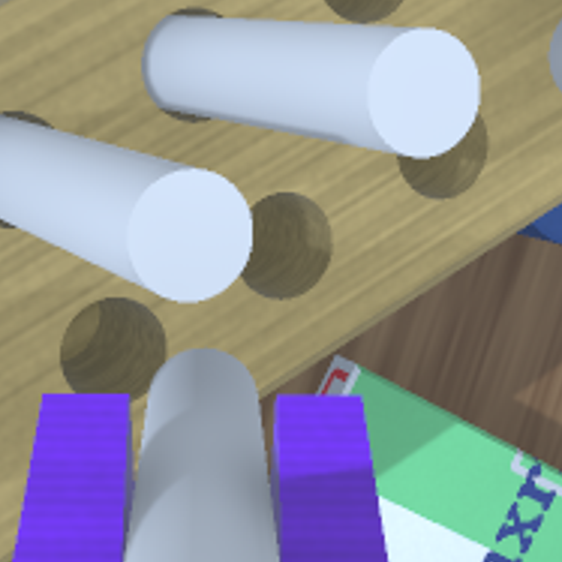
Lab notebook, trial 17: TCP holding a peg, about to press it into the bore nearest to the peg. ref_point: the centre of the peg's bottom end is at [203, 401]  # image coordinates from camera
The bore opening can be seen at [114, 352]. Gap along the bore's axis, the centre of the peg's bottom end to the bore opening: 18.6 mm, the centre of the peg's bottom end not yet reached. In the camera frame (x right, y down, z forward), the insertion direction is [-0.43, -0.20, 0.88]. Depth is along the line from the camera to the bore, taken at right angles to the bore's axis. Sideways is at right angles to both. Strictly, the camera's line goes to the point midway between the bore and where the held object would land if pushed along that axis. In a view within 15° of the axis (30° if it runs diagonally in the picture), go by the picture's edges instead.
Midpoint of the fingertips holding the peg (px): [202, 456]
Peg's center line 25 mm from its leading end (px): [202, 522]
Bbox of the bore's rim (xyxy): [60, 297, 166, 406]
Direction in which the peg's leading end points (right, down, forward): [-0.07, -0.21, 0.98]
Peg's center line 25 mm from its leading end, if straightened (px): [387, 512]
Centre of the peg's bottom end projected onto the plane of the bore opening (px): [109, 345]
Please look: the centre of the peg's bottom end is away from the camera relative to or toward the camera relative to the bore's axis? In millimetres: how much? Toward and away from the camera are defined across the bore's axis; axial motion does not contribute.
Toward, 0.6 mm
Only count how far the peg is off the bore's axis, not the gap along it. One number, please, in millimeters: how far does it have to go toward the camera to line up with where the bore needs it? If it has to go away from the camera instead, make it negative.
-0.6 mm
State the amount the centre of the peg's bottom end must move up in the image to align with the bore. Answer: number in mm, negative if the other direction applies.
-0.3
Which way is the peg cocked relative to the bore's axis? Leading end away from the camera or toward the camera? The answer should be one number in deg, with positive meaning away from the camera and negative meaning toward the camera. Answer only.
18.2
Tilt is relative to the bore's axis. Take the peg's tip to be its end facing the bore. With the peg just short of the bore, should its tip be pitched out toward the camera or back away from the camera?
Out toward the camera
